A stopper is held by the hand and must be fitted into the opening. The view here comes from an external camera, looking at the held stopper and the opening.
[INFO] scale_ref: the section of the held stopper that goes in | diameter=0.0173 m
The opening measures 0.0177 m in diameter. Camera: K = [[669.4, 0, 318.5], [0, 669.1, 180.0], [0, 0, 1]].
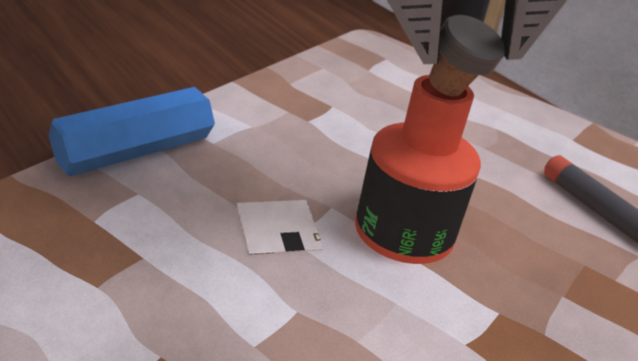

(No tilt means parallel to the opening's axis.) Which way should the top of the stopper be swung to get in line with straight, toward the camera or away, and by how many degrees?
Away from the camera, 8°

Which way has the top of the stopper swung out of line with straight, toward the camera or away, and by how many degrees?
Toward the camera, 8°

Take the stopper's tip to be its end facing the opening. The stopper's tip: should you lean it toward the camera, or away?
toward

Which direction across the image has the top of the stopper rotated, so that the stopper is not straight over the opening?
Right

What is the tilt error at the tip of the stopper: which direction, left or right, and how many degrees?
Left, 15°
